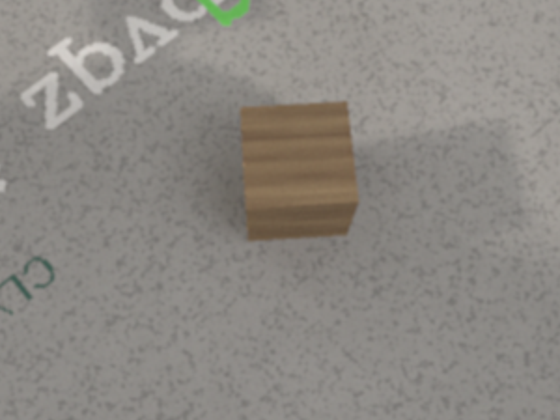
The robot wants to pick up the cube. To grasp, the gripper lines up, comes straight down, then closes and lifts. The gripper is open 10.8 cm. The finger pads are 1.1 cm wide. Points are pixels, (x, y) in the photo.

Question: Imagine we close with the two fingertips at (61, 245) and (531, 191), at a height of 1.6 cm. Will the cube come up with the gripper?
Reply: Yes.
